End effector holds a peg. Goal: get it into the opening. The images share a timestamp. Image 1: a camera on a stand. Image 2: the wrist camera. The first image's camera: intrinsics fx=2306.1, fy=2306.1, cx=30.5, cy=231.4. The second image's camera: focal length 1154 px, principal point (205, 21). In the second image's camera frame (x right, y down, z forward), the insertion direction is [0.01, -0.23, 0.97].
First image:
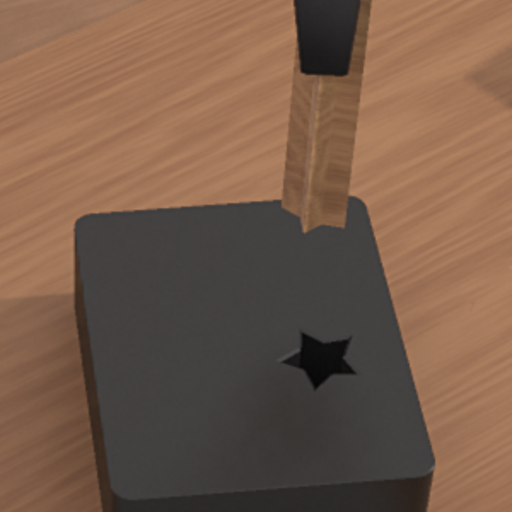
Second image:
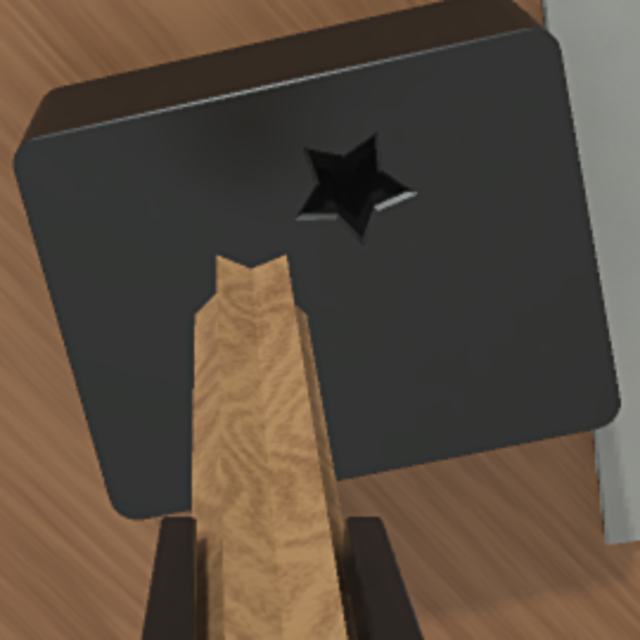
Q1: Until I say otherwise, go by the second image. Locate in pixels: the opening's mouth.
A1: (351, 188)

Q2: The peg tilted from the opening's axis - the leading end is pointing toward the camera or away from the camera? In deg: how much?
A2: 0°

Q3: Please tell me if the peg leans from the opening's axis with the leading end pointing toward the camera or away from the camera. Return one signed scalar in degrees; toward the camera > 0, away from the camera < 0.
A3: 0

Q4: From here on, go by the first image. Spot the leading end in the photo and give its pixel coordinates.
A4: (316, 210)

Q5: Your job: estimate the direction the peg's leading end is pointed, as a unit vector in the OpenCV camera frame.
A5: [0.01, 0.70, 0.72]

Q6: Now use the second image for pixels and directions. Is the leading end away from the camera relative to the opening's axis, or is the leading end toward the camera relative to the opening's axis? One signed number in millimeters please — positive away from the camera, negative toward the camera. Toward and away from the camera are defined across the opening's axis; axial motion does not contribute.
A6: +1.1

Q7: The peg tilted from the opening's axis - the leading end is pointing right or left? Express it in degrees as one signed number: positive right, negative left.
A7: -1

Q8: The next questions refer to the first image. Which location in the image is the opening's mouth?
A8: (320, 357)

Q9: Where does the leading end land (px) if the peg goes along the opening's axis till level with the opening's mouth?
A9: (307, 301)

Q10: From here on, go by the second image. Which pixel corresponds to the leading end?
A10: (250, 299)

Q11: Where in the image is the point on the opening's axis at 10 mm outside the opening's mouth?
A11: (357, 208)

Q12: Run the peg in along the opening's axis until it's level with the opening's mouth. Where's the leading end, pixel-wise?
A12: (245, 211)

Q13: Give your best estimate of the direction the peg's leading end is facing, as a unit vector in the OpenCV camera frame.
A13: [0.00, -0.23, 0.97]

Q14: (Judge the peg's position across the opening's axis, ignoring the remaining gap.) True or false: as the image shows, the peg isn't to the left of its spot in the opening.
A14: False

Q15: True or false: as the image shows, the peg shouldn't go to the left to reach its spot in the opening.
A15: True

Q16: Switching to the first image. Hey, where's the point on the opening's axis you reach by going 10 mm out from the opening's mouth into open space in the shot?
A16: (323, 333)

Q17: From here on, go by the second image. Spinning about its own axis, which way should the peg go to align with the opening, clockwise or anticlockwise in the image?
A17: It should go anticlockwise.

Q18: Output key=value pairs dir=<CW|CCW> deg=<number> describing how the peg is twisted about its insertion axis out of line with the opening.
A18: dir=CW deg=13

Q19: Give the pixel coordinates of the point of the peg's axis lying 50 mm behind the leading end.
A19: (266, 484)
